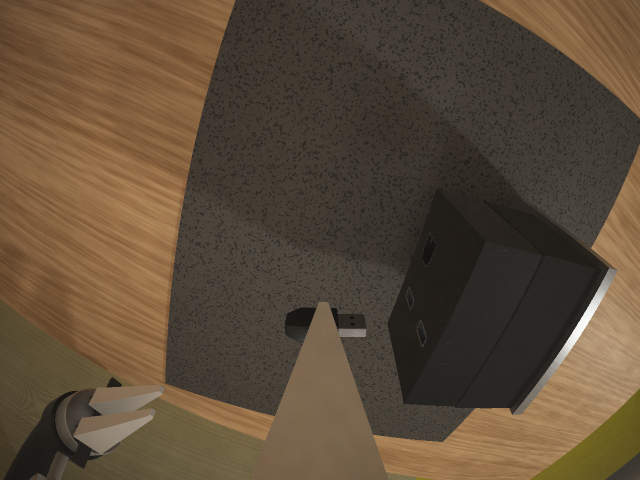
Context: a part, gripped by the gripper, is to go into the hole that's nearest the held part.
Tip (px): [364, 325]
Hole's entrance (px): [421, 333]
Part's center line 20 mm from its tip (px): [319, 324]
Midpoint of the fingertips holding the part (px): [323, 320]
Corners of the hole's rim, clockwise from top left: [420, 320], [426, 337], [422, 345], [416, 328]
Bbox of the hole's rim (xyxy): [416, 320, 426, 345]
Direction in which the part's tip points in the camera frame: [1.00, 0.02, 0.00]
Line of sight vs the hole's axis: 67°
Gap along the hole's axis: 29 mm
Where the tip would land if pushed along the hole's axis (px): [424, 334]
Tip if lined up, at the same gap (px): [363, 324]

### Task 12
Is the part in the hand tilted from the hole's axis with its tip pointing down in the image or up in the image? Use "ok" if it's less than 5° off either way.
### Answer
Up

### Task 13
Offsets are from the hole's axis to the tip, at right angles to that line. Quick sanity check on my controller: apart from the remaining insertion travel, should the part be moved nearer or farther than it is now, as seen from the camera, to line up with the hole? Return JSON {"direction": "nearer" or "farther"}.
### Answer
{"direction": "farther"}

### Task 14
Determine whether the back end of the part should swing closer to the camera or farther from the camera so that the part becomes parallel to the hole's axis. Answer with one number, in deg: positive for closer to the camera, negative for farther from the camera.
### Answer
+7

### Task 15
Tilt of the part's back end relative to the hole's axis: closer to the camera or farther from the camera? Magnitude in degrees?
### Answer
7° farther

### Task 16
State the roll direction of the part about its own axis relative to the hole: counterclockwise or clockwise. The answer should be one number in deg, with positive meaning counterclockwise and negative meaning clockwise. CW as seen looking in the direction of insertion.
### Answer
+6

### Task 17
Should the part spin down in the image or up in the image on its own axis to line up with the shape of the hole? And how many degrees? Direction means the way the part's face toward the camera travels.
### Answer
6° down
